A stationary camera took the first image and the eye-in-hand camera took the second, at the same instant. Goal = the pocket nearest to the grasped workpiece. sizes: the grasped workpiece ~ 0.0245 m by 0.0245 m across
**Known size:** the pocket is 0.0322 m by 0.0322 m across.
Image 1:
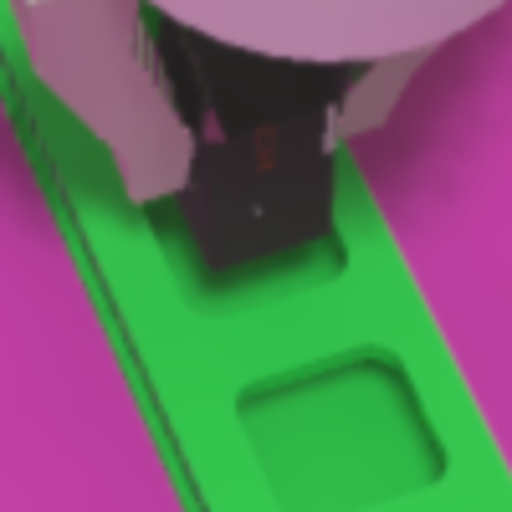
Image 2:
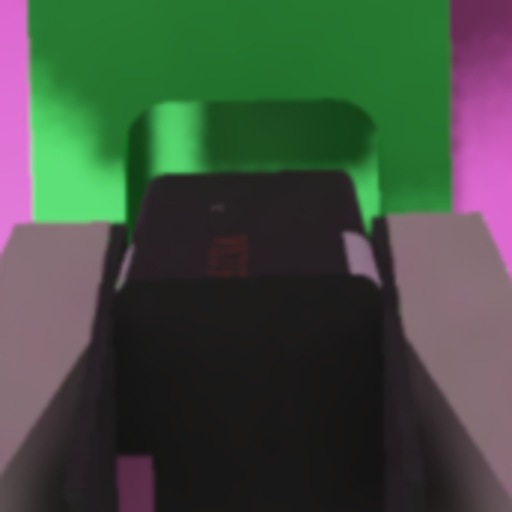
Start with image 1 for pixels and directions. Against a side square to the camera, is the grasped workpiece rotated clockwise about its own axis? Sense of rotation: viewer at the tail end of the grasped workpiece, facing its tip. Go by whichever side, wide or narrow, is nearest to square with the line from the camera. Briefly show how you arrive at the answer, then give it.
Across its tip, its midline runs from (186, 221) to (311, 181)
Square to the camera, that would run from (181, 201) to (316, 202)
So it's rolled about 21° anticlockwise
Answer: no

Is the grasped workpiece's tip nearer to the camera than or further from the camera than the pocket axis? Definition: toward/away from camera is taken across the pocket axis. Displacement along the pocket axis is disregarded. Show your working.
Image 1: tip at (249, 201), pocket at (245, 232)
Image 2: tip at (253, 273), pocket at (254, 227)
Let g be the gap along the axis, d the offset away from image 1's camera, and s the offset to the right in image 1
s ≈ 0.7 mm
In image 1 it looks 5.6 mm out along the axis: 0.58 g + 0.81 d = 5.6
In image 2 it looks 5.3 mm out along the axis: 0.28 g - 0.92 d + 0.29 s = 5.3
Solving: g = 12.2 mm, d = -1.8 mm
Answer: nearer
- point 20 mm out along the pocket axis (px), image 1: (244, 166)
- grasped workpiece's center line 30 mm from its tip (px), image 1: (249, 97)
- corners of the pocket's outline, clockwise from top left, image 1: (133, 192), (294, 141), (358, 273), (195, 326)
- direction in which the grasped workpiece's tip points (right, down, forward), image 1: [-0.03, 0.43, 0.90]
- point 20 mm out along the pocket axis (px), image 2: (252, 278)
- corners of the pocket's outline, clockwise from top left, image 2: (122, 103), (380, 97), (384, 349), (129, 355)
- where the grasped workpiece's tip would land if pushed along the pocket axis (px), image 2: (254, 242)
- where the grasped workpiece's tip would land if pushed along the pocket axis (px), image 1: (249, 241)
